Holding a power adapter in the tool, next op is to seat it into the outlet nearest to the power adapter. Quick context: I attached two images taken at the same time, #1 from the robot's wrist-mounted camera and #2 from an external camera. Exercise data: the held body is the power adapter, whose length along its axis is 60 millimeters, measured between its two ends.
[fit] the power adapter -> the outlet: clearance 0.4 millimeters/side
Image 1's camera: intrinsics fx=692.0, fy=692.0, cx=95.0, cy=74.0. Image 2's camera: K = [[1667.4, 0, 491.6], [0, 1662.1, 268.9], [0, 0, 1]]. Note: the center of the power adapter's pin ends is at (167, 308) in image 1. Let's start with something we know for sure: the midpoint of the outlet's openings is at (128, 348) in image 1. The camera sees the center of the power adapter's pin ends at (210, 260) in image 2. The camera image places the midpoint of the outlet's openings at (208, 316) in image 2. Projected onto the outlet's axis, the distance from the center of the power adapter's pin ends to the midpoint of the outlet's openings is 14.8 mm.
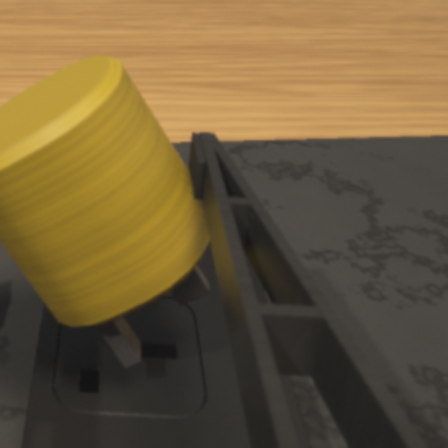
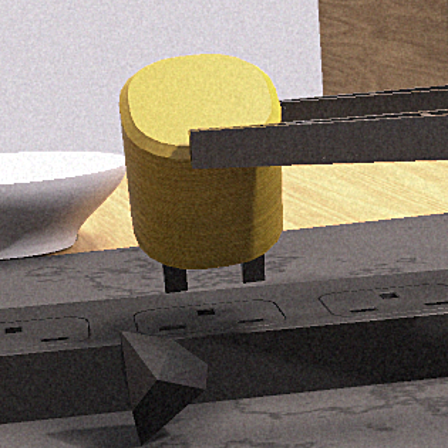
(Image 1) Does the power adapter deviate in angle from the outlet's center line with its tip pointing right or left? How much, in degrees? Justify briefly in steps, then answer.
Tip at (167, 308)
50 mm back along its center line: (57, 144)
If it were straight, that would be at (185, 120)
The difference has a component of 126.8 px left
At about 4.55 px/mm, that's 126.8 / 4.55 = 27.9 mm
Its upper end leans asin(27.9 / 50) = 34° that way, so its tip points right
So: right, 34°
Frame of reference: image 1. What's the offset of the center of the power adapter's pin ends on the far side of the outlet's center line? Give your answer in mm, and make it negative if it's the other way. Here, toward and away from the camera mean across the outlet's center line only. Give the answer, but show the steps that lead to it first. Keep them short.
Image 1: tip at (167, 308), outlet at (128, 348)
Image 2: tip at (210, 260), outlet at (208, 316)
Let g be the gap along the axis, d the offset away from image 1's camera, and s the offset to the right in image 1
s ≈ 8.7 mm
In image 1 it looks 9.7 mm out along the axis: 0.74 g + 0.68 d - 0.02 s = 9.7
In image 2 it looks 1.5 mm across the axis (right is positive): -1.0 d = 1.5
Solving: g = 14.7 mm, d = -1.5 mm
So: -1.5
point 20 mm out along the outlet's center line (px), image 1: (133, 282)
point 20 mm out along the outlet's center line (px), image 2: (204, 248)
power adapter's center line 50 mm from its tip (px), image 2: (201, 128)
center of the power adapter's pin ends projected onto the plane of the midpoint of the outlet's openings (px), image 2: (213, 310)
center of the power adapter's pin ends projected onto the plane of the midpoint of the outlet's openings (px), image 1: (163, 356)
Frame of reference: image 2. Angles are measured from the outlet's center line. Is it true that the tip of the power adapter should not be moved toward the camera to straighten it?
No
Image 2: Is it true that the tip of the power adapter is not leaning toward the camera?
Yes
